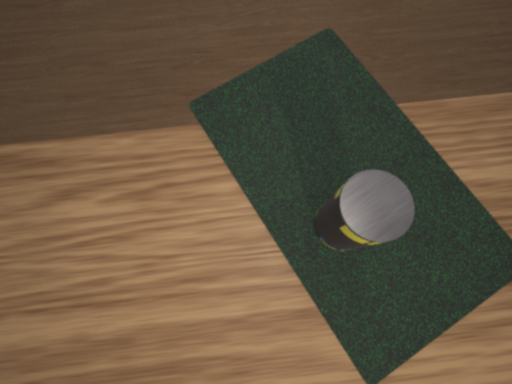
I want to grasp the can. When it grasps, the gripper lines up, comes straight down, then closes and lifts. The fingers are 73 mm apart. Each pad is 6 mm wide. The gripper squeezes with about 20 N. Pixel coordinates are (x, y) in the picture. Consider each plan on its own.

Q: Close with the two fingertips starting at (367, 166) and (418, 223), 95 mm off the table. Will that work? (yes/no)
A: no

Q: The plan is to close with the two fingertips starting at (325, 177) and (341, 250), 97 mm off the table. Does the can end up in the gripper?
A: No.

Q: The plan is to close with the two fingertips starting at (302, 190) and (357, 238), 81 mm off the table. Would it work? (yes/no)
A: no

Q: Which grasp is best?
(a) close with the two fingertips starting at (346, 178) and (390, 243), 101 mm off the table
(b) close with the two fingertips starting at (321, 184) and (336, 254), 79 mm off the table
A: (a)

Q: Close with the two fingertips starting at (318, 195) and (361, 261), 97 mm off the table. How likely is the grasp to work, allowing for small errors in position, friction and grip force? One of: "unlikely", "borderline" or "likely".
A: unlikely

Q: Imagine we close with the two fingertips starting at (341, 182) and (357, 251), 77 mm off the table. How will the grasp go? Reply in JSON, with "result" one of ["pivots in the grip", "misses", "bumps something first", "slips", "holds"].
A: {"result": "holds"}

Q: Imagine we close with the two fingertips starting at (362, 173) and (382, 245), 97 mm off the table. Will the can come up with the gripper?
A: Yes

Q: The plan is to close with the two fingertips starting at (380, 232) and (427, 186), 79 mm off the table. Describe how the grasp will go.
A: A finger hits the can on the way in.

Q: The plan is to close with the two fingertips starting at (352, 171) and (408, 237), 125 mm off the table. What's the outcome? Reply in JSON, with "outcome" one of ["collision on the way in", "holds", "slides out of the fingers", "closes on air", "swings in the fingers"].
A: {"outcome": "closes on air"}

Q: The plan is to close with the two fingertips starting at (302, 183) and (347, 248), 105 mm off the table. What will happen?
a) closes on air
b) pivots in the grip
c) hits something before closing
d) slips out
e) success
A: a
